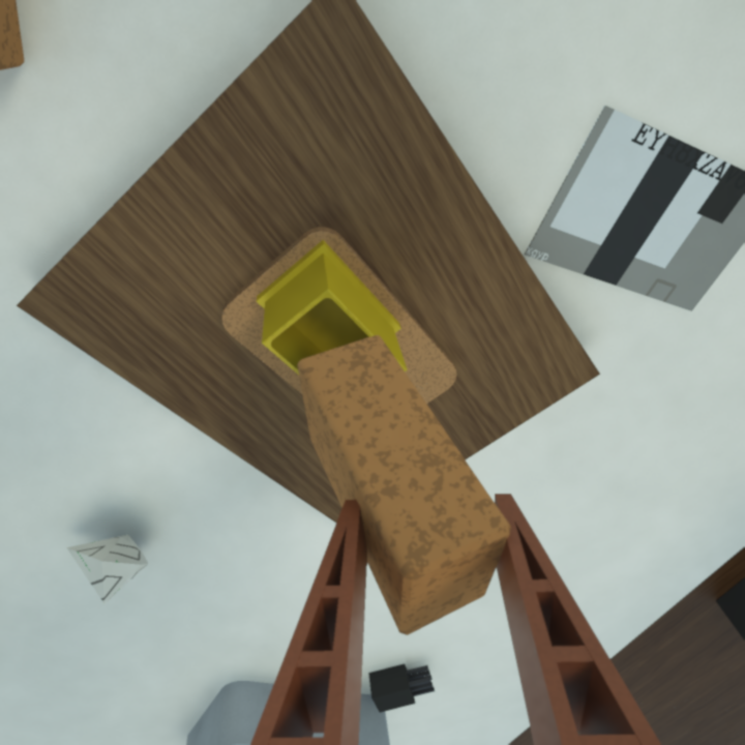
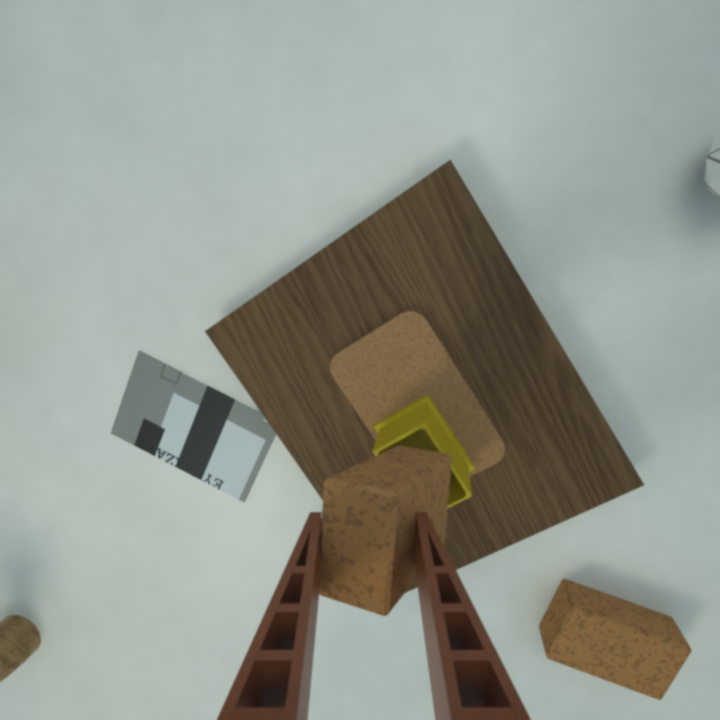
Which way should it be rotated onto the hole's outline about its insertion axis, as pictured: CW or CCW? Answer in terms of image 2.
CCW
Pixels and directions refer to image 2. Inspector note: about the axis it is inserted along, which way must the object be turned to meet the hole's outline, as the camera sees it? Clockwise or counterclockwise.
counterclockwise
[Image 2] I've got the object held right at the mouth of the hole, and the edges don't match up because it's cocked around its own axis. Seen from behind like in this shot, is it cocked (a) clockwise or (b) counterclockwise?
a
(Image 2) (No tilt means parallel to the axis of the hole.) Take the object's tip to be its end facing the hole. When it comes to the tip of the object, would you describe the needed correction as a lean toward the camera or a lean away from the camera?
Toward
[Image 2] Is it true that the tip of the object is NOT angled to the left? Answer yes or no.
yes
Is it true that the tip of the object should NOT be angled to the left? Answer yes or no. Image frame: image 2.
no
